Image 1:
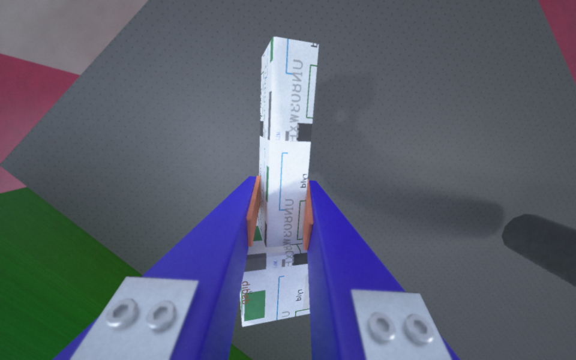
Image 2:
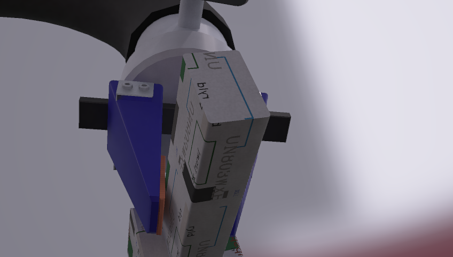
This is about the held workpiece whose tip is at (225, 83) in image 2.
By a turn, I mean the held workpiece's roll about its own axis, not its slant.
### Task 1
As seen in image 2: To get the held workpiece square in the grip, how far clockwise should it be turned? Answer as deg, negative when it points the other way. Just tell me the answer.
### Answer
+15

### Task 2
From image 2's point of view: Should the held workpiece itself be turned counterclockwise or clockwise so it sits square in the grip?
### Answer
clockwise

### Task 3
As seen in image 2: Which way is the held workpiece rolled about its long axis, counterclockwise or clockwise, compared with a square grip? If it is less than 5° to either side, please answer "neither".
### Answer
counterclockwise
